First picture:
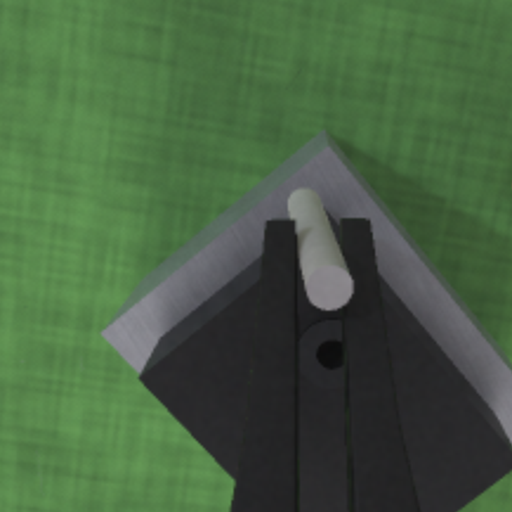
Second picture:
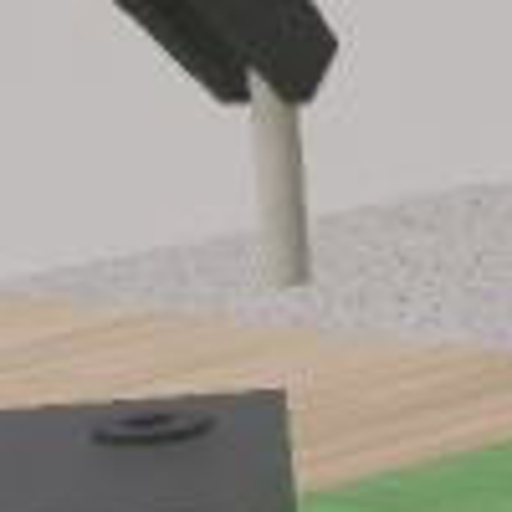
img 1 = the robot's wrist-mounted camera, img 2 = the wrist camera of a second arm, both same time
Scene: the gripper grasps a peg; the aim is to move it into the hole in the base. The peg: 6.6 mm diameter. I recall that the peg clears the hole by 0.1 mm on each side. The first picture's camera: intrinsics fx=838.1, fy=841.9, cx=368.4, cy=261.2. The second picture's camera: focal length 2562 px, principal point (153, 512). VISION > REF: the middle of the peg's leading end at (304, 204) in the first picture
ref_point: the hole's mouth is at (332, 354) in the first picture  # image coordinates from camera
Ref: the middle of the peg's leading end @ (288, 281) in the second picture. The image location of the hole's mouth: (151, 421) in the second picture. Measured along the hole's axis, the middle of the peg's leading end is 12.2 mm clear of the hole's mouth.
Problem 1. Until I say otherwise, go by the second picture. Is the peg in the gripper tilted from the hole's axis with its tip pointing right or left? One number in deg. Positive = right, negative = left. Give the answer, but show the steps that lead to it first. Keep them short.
Tip at (288, 281)
20 mm back along its center line: (277, 142)
If it were straight, that would be at (276, 140)
The difference has a component of 0.5 px right
At about 7.18 px/mm, that's 0.5 / 7.18 = 0.1 mm
Its tail end leans asin(0.1 / 20) = 0° that way
=> 0

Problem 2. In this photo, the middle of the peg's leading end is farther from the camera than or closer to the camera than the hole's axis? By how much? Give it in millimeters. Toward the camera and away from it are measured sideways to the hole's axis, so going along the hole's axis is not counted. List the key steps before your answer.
The second picture: tip at (288, 281), hole at (151, 421)
The first picture: tip at (304, 204), hole at (332, 354)
Let g be the gap along the axis, d the offset away from the second picture's camera, and s the offset to the right in the second picture
s ≈ 20.3 mm
In the second picture it looks 17.8 mm out along the axis: 0.98 g + 0.2 d - 0.01 s = 17.8
In the first picture it looks -29.5 mm out along the axis: 0.33 g - 0.73 d - 0.6 s = -29.5
Solving: g = 12.4 mm, d = 29.3 mm
=> 29.3 mm farther

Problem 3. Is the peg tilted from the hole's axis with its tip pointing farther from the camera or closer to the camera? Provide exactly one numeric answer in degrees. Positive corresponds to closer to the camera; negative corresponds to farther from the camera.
-6

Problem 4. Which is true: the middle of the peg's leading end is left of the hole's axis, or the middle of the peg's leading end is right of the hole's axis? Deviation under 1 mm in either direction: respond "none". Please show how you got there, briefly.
Tip at (288, 281), hole at (151, 421)
Gap along the axis ≈ 12.2 mm
Pushed straight in, it lands at (295, 366)
Its miss has a component of 148.2 px right
Scale that way ≈ 7.28 px/mm
Offset = 148.2 / 7.28 = 20.4 mm
=> right
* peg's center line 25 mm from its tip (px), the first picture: (314, 239)
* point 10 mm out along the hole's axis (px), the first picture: (333, 370)
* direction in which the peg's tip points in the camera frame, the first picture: [-0.14, -0.30, 0.94]
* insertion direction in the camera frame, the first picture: [-0.07, -0.23, 0.97]
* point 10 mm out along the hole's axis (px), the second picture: (143, 347)
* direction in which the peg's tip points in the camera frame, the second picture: [0.09, 0.94, 0.34]
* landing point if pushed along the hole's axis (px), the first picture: (304, 195)

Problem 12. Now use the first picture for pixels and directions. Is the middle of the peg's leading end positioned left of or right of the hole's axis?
left

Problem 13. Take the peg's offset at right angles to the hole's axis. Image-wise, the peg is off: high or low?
High
